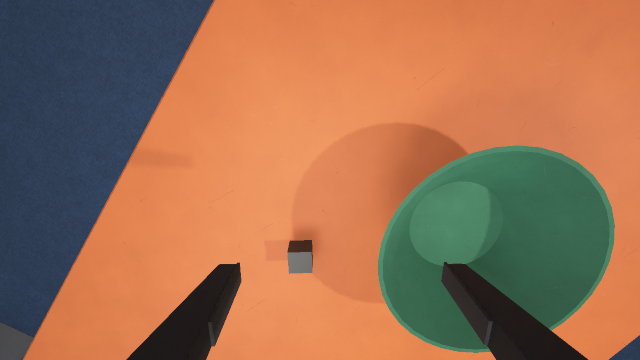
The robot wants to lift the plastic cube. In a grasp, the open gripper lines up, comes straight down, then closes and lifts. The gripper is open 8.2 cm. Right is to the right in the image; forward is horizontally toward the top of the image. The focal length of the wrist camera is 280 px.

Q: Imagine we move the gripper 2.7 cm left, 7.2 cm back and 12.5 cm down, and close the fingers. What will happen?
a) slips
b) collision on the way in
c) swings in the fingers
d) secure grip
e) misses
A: d
